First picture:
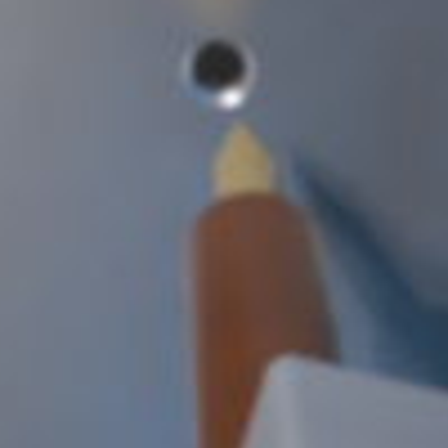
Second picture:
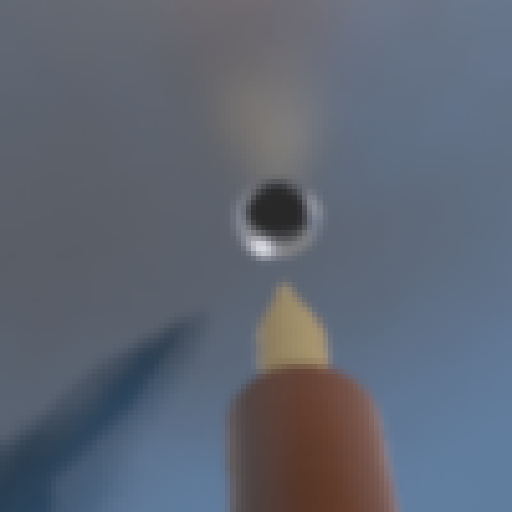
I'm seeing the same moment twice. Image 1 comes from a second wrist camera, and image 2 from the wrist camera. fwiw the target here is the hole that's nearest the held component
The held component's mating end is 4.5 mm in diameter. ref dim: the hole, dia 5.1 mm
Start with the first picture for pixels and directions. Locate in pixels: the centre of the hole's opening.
[218, 72]

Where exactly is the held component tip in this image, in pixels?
[238, 125]

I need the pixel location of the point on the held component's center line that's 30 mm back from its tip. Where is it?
[266, 359]

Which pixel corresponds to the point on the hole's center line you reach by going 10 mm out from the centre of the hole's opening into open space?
[224, 129]

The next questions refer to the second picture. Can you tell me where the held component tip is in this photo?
[283, 289]

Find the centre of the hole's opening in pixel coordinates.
[277, 218]

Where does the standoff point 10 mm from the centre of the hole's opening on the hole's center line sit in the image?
[286, 282]

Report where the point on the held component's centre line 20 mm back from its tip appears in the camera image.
[305, 450]

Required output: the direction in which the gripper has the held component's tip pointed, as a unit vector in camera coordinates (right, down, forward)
[0.07, -0.26, 0.96]

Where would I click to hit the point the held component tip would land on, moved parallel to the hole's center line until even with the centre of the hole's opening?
[276, 233]

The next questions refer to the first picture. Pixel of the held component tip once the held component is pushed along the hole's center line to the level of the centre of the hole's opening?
[233, 76]

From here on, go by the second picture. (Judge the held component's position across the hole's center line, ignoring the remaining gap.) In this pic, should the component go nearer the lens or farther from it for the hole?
Nearer

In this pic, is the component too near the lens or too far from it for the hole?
Too far

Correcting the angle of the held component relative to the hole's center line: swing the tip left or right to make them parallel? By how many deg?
0°
